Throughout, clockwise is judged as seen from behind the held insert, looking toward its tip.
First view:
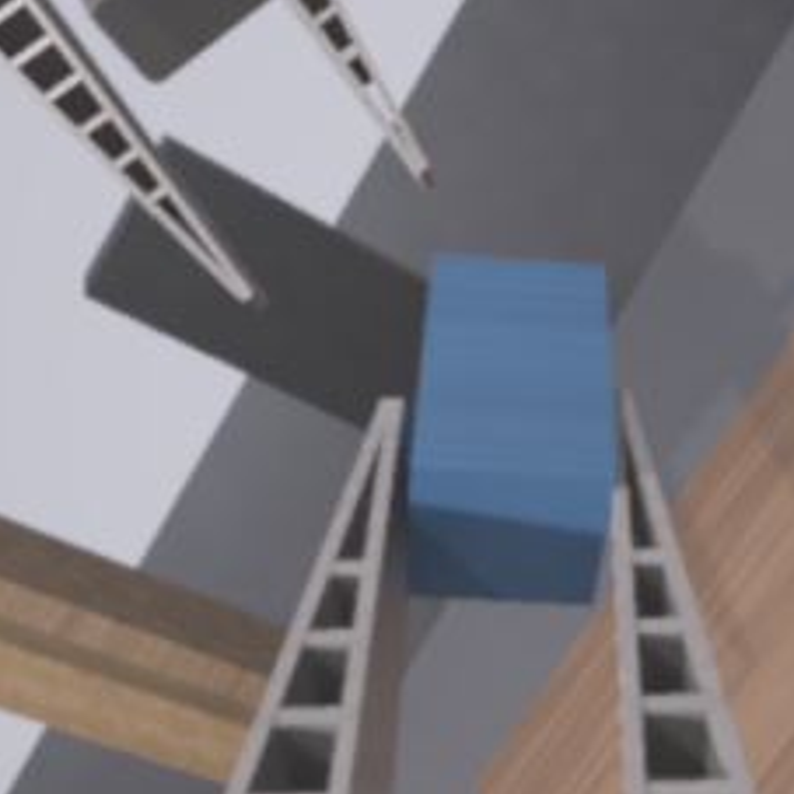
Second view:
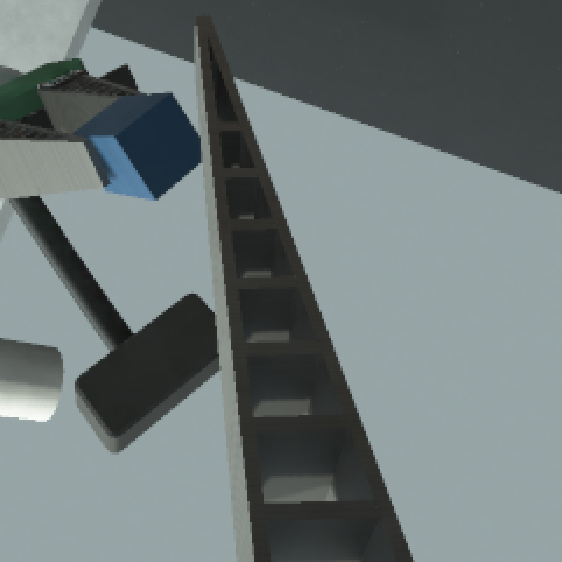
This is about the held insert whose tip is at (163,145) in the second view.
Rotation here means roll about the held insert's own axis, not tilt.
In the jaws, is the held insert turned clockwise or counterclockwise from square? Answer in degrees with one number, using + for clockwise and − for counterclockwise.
8

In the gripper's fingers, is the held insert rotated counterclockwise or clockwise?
Clockwise
